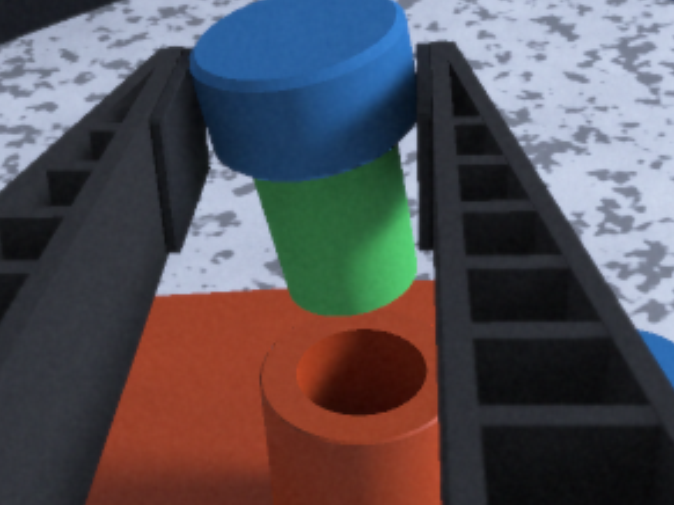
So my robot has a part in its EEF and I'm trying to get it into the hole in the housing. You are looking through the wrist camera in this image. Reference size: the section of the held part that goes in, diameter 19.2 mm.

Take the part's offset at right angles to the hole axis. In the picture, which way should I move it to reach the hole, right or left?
right
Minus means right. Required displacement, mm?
-0.6 mm
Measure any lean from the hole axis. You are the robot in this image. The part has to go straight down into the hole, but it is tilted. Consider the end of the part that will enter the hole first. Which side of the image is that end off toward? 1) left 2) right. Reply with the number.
2
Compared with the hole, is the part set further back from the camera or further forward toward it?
Further forward
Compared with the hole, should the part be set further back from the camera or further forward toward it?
Further back
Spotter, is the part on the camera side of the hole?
Yes
